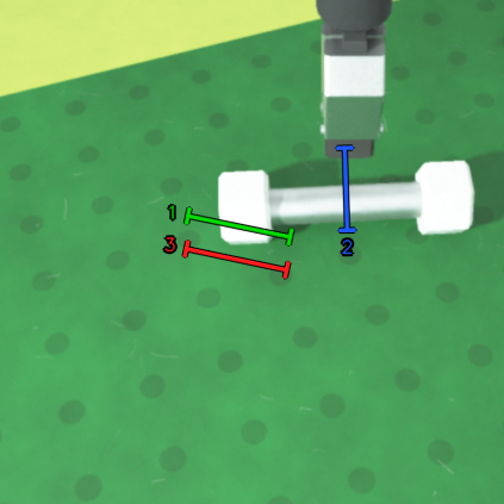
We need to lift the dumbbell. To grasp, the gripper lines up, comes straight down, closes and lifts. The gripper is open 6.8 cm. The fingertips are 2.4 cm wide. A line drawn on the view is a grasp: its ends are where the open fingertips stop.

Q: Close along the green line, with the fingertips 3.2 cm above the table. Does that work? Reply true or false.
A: false
